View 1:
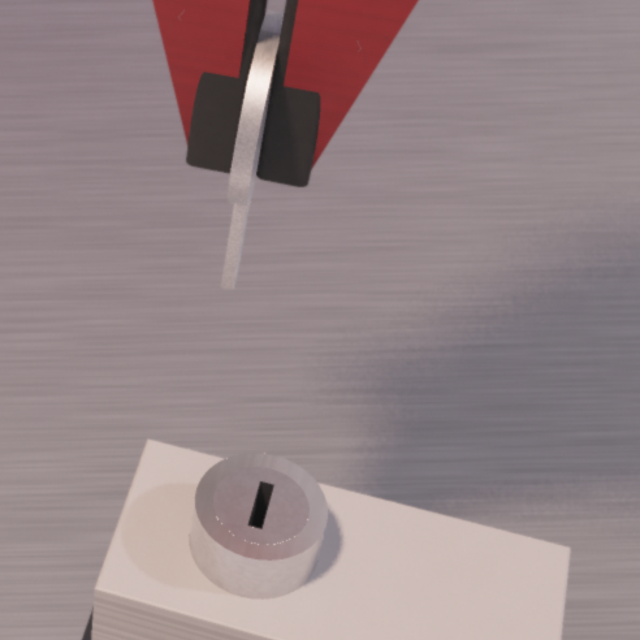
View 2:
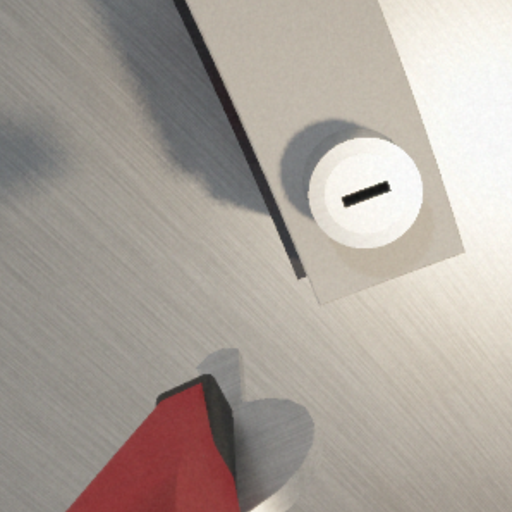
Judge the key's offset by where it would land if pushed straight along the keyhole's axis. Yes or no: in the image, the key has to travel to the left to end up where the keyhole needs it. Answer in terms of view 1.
No

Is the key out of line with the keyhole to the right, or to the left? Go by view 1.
left

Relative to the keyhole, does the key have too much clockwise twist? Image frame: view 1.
No.

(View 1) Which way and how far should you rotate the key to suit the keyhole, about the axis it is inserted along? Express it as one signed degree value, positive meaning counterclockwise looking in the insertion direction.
-2.9°

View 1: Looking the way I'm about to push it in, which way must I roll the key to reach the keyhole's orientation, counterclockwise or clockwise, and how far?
Clockwise, 2.9°.

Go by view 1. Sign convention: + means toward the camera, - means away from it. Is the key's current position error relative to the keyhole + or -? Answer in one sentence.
The error is -.
